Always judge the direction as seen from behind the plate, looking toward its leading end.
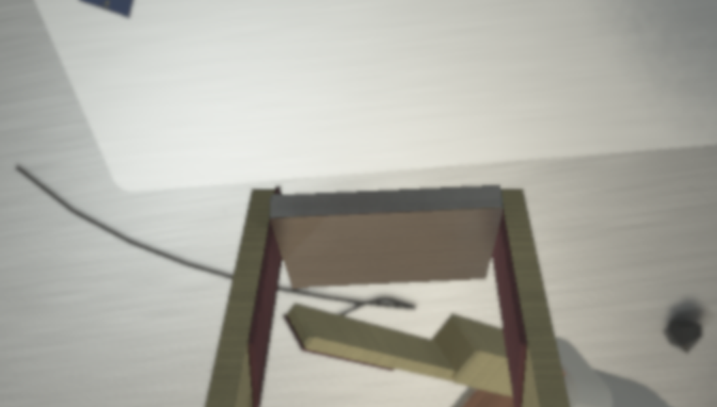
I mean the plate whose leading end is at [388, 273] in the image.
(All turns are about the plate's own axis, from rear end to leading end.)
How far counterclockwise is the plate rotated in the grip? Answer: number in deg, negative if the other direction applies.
2
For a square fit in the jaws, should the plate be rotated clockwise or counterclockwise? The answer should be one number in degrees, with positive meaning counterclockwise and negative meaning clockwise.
-2
